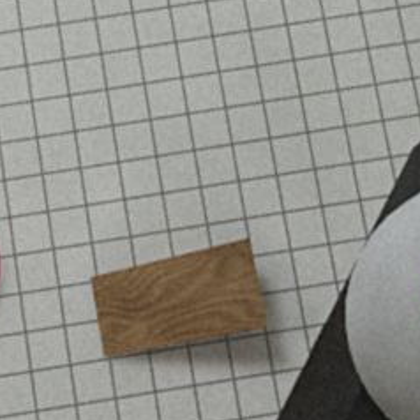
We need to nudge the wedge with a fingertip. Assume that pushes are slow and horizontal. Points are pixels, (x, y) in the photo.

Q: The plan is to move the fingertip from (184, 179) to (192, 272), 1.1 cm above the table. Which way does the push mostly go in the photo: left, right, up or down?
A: down

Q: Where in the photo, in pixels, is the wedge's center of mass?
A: (195, 297)

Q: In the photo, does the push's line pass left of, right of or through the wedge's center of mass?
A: Through it

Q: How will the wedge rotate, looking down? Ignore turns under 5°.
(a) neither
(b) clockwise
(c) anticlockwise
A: a
